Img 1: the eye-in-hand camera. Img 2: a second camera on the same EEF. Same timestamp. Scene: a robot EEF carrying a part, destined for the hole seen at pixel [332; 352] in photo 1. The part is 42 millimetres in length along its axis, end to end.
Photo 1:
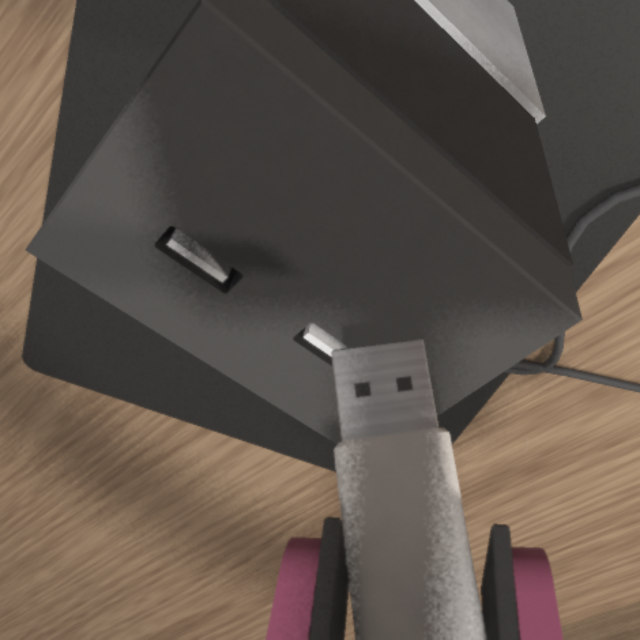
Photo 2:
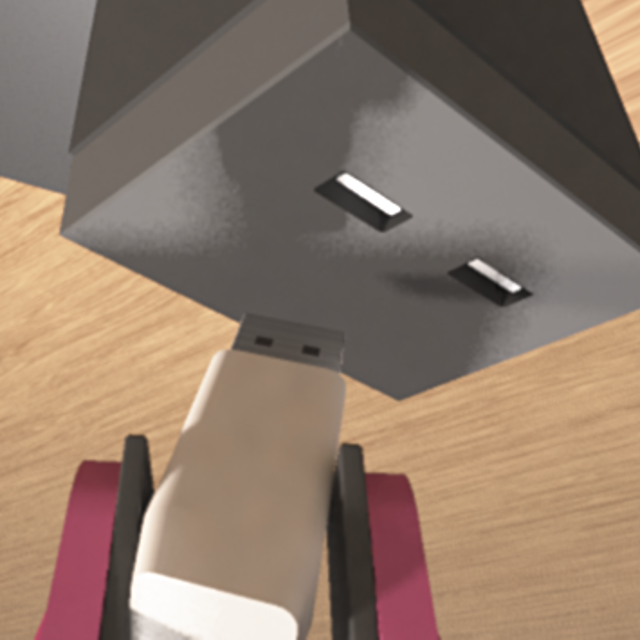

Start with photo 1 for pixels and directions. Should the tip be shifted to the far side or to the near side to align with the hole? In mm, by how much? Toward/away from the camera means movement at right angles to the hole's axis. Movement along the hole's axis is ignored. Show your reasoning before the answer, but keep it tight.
Photo 1: tip at (376, 348), hole at (332, 352)
Photo 2: tip at (292, 337), hole at (363, 203)
Let g be the gap along the axis, d the offset away from photo 1's camera, and s the offset to the right in photo 1
s ≈ 6.2 mm
In photo 1 it looks -1.5 mm out along the axis: 0.7 g + 0.72 d - 0.03 s = -1.5
In photo 2 it looks 14.9 mm out along the axis: 0.8 g - 0.57 d - 0.2 s = 14.9
Solving: g = 11.2 mm, d = -12.7 mm
=> 12.7 mm to the far side
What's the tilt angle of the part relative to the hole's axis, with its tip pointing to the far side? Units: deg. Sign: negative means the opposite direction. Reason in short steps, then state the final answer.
If it were straight, the part would be seen about 43° from end-on
It's seen about 73° from end-on
Its tail end leans 73 - 43 = 30° to the far side, so its tip points to the near side
=> -30
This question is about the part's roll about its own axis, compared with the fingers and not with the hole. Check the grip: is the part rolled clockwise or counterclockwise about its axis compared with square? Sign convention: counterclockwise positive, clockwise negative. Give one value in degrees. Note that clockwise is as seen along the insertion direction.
-4
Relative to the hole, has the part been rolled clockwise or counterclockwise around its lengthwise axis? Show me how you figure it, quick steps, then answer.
Across its tip, its midline runs from (331, 354) to (421, 342)
Matched to the hole, that would run from (342, 344) to (408, 352)
So it's rolled about 41° counterclockwise
=> counterclockwise
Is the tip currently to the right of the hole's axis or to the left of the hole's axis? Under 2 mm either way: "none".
right
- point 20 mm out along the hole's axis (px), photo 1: (312, 456)
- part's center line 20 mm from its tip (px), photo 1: (400, 507)
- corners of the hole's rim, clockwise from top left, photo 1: (291, 339), (311, 321), (373, 364), (352, 380)
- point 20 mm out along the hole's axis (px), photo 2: (382, 362)
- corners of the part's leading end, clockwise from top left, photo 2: (244, 311), (345, 330), (341, 364), (241, 344)
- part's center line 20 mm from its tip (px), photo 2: (263, 443)
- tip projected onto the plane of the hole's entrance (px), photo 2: (289, 257)
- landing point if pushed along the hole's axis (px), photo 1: (383, 295)
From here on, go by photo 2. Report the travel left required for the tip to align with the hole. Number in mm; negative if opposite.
-9.4
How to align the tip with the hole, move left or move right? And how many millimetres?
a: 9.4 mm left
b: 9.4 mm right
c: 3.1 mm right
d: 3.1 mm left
b
